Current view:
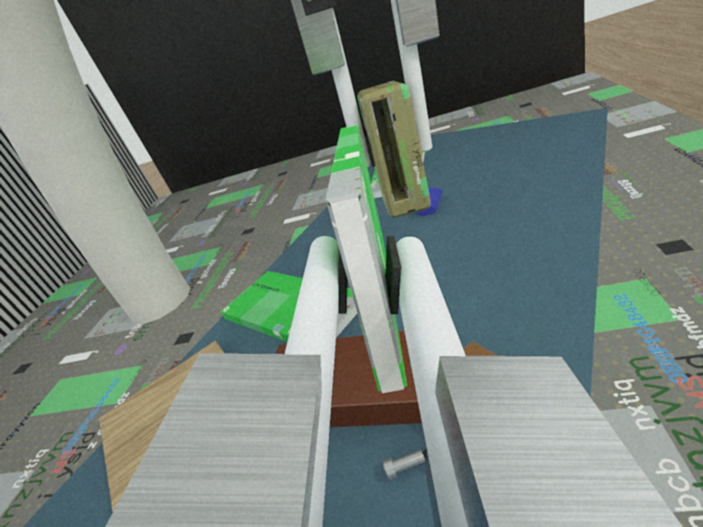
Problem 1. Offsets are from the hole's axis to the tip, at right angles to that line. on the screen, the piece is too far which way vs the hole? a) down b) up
a
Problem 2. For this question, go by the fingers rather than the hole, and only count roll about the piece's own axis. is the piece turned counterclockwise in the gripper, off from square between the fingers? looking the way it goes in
yes
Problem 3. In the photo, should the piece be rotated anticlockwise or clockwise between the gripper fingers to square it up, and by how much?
It should be rotated 14° clockwise between the fingers.
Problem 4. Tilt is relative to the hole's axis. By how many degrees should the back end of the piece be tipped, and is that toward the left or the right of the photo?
3°, toward the right.
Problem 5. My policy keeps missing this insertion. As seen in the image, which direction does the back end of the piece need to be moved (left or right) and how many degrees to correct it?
Right, 3 degrees
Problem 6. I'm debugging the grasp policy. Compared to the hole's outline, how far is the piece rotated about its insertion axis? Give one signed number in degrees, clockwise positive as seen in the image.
2°
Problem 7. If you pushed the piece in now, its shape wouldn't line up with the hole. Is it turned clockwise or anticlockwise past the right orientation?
It's turned clockwise past it.
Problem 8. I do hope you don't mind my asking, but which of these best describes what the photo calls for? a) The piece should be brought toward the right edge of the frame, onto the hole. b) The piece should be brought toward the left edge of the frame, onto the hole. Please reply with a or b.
a
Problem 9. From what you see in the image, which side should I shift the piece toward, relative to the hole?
The right
